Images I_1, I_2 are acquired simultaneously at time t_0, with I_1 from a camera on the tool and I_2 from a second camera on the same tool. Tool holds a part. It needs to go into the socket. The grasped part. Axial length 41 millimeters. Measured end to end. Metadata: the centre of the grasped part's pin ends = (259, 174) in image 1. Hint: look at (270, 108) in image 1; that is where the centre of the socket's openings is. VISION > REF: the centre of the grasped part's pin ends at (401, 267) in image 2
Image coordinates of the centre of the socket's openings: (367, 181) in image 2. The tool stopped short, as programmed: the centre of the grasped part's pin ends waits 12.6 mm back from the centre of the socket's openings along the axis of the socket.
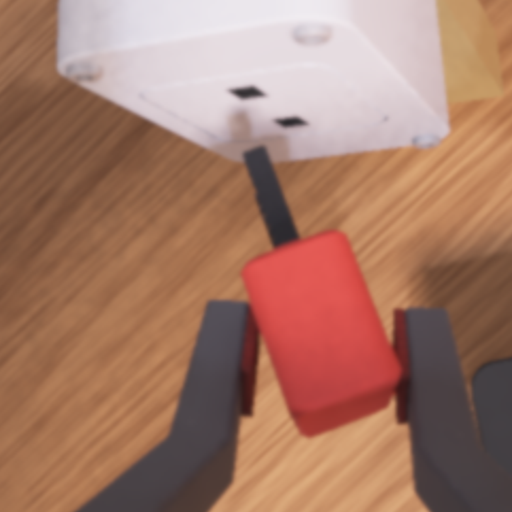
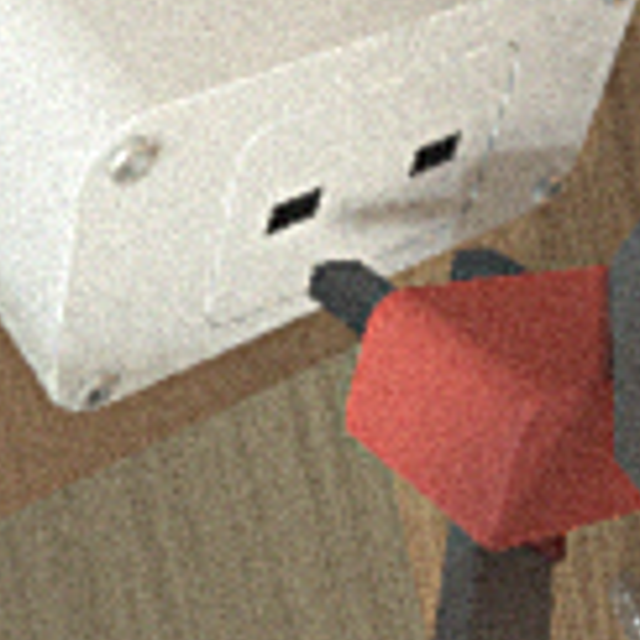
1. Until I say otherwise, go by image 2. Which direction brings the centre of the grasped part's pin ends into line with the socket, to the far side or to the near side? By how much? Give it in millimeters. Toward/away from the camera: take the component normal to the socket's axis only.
Far side, 1.5 mm

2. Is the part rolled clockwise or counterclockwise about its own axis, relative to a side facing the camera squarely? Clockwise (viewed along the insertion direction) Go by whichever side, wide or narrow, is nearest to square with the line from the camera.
Counterclockwise

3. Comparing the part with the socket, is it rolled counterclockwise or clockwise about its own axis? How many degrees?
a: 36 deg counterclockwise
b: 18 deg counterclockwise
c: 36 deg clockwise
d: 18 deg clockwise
d

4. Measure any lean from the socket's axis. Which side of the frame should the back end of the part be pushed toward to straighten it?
Left

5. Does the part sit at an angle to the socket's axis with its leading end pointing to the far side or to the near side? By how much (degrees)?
Far side, 15 deg

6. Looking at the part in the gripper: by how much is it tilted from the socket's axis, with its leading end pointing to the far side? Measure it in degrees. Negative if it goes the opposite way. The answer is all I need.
15
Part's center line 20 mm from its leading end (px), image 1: (300, 283)
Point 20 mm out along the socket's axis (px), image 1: (275, 219)
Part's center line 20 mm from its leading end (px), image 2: (514, 346)
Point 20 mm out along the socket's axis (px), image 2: (466, 292)
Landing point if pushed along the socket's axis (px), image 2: (340, 198)
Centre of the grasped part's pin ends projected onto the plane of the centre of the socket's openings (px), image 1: (256, 103)

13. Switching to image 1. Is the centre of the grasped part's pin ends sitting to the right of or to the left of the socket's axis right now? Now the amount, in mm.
Left, 2.4 mm
